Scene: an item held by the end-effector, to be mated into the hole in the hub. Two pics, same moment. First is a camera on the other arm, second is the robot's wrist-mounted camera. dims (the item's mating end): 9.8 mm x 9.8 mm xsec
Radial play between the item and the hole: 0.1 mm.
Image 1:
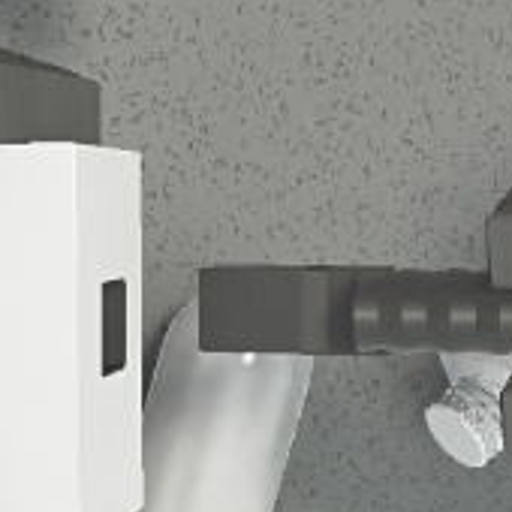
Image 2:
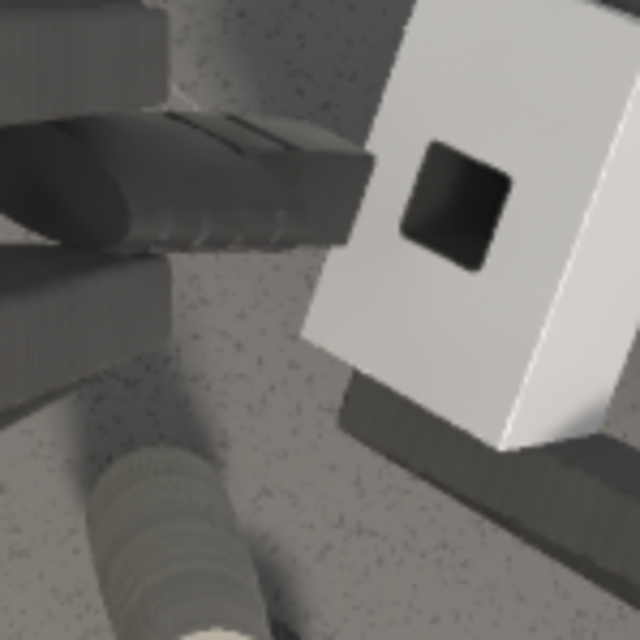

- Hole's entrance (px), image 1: (113, 326)
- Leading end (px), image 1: (207, 307)
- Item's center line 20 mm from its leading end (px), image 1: (377, 309)
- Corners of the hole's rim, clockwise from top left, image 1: (100, 284), (125, 279), (126, 366), (101, 376)
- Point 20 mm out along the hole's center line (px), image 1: (289, 329)
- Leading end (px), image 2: (326, 183)
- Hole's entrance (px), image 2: (454, 206)
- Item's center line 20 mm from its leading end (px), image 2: (198, 179)
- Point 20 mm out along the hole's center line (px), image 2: (339, 204)
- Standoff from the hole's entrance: 9 mm
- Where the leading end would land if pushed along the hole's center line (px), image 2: (375, 184)
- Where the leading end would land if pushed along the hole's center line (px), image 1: (135, 306)

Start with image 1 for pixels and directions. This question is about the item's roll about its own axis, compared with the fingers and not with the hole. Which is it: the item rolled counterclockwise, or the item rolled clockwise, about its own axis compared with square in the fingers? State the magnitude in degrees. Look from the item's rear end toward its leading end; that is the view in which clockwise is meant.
19° clockwise

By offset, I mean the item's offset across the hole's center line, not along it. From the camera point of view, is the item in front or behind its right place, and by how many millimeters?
Behind, 9 mm

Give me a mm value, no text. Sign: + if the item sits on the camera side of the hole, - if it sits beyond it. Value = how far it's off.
-9

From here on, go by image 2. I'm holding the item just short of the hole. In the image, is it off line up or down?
up

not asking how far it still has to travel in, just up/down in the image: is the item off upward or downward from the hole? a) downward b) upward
b
